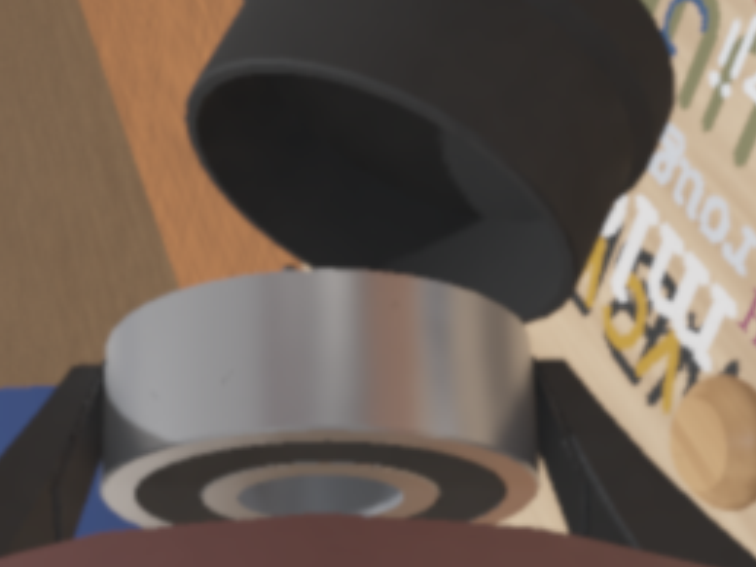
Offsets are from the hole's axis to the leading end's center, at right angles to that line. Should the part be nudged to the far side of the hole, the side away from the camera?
Yes

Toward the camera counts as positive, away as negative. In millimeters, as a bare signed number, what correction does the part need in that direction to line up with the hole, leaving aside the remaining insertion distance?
-2.4

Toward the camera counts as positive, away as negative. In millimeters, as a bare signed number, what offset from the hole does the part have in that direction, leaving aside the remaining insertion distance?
2.4

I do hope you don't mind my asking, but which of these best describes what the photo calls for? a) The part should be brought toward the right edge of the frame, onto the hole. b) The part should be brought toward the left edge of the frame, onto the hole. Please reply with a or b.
b

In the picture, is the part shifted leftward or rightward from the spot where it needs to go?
It's shifted rightward.

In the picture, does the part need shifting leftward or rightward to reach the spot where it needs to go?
It needs shifting leftward.

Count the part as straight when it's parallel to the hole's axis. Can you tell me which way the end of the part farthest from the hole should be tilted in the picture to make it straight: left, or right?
Left

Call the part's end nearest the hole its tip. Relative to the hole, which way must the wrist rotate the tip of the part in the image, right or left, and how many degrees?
Right, 26 degrees

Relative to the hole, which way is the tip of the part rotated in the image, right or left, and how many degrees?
Left, 26 degrees
